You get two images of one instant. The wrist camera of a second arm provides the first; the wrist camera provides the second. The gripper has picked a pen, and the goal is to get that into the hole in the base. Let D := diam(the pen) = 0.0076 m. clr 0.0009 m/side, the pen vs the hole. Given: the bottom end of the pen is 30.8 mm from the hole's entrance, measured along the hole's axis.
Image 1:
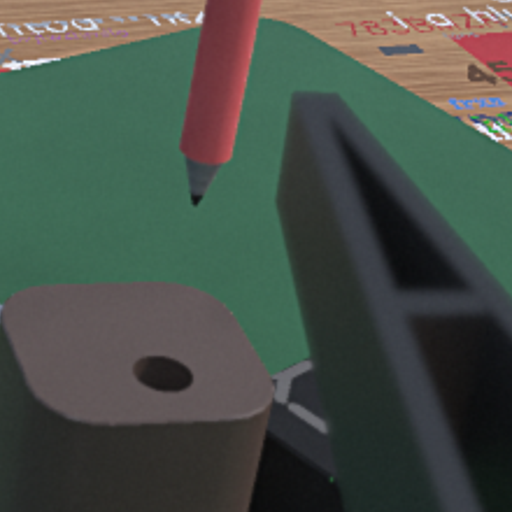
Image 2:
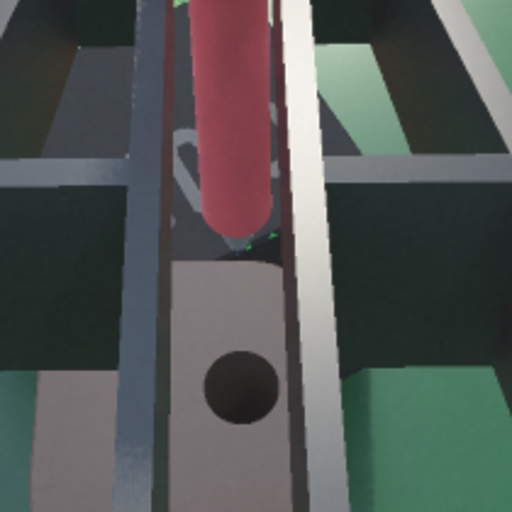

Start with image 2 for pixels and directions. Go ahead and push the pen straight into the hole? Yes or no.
Yes. It's lined up and straight, so push it straight in.
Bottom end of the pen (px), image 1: (194,205)
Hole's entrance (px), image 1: (162,373)
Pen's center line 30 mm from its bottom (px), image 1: (229,23)
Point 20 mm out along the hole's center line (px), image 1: (183,265)
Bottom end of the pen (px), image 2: (238,252)
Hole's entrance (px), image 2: (241,387)
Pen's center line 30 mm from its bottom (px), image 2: (231,90)
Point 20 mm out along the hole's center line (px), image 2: (238,302)
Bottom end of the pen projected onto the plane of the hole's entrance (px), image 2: (242,387)
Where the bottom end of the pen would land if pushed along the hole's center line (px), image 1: (162,374)

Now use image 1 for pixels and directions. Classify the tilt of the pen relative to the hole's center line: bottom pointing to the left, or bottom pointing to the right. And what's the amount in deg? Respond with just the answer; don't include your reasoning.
0°
